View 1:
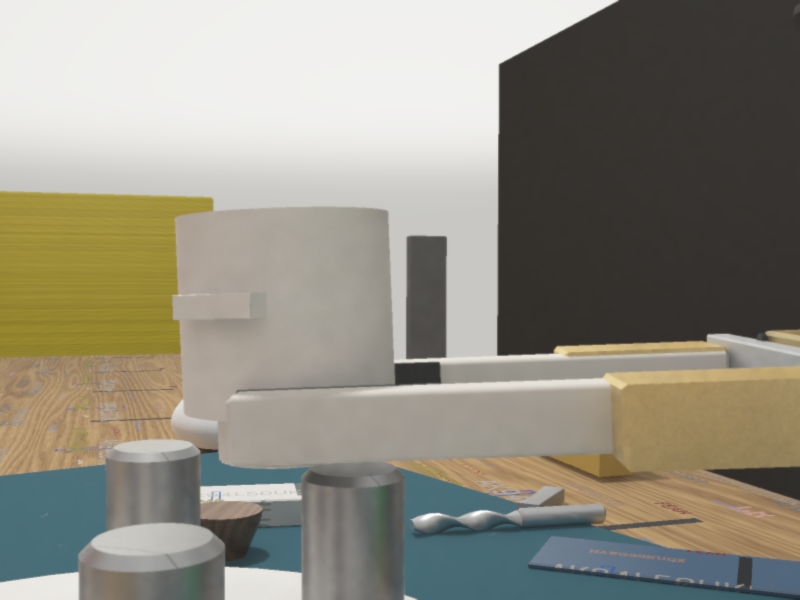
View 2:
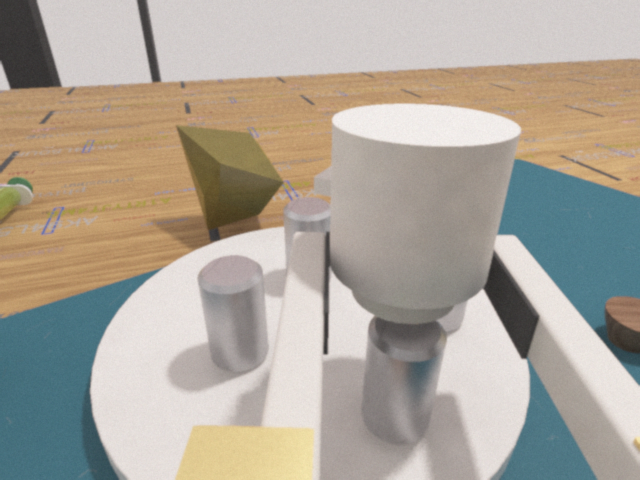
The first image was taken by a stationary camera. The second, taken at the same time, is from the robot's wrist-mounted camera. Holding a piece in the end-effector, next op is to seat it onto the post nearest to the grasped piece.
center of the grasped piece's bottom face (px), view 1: x=293, y=454
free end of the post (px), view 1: x=353, y=467
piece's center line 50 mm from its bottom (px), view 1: x=284, y=239
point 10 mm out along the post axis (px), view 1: x=353, y=424
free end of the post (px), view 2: x=407, y=327
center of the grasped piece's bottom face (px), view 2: x=402, y=291
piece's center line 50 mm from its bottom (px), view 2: x=420, y=141
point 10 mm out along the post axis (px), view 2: x=411, y=301
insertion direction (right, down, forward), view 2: [0.00, 0.86, 0.51]
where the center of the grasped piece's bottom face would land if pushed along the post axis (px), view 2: x=401, y=298
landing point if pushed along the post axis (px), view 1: x=293, y=467
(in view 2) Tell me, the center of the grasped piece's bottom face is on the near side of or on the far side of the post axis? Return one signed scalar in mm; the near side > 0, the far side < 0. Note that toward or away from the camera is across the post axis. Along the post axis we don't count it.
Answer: -14
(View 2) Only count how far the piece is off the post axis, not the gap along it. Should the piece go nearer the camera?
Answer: Yes
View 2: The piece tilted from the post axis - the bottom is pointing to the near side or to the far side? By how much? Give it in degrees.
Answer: near side, 2 degrees
